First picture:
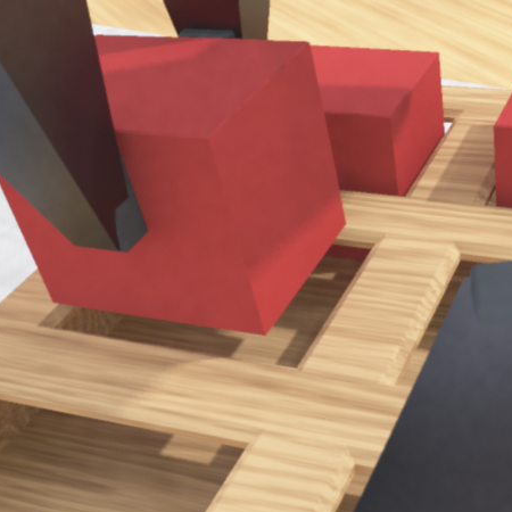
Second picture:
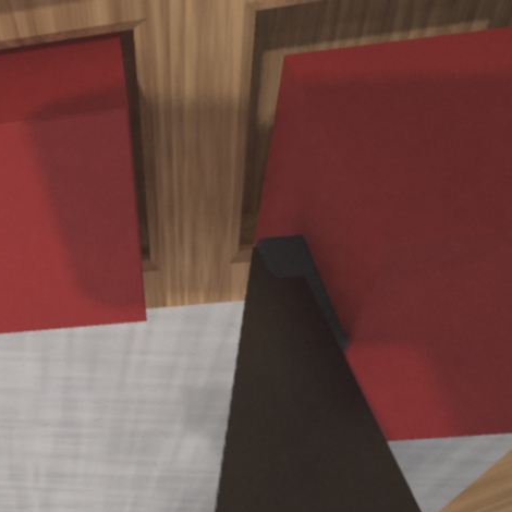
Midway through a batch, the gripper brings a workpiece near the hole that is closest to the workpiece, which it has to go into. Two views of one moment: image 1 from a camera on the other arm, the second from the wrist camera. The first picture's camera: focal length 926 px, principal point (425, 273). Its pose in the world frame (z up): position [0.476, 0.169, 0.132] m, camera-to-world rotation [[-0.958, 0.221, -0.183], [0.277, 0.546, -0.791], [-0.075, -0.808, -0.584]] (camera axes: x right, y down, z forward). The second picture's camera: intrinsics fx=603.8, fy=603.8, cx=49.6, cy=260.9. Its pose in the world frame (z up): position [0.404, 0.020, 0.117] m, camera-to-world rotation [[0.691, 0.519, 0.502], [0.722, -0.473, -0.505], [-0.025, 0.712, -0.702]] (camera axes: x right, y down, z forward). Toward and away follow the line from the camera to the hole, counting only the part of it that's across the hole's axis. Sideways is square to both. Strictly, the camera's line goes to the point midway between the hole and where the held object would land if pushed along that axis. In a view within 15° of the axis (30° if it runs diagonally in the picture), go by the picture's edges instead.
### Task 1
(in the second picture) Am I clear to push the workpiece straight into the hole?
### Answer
Not yet. Tilt the workpiece's tail end 3° closer to the camera, pivoting on its leading end. Move the workpiece 2.4 mm closer to the camera. Then push it straight in.
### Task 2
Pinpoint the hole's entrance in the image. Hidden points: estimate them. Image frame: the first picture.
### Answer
(220, 277)
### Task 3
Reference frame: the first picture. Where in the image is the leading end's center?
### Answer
(204, 263)
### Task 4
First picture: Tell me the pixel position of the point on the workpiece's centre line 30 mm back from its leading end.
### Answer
(159, 124)
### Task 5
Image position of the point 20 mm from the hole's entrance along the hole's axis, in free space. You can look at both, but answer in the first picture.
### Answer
(197, 188)
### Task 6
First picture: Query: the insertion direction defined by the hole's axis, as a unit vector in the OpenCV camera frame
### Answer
[0.07, 0.81, 0.58]
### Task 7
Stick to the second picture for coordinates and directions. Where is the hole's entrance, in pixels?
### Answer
(365, 141)
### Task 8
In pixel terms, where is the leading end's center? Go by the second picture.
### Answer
(368, 164)
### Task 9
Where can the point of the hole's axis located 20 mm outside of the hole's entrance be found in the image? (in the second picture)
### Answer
(412, 219)
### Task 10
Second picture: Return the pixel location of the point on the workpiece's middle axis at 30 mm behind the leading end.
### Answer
(449, 303)
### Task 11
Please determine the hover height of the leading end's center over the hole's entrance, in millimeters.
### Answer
2.9 mm
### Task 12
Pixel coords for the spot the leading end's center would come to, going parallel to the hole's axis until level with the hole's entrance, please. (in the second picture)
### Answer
(362, 154)
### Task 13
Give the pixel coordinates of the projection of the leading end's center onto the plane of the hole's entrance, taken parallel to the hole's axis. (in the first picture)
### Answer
(207, 275)
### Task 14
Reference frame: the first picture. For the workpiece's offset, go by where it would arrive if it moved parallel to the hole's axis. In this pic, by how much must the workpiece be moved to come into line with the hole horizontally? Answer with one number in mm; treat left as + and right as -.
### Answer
-2.2 mm
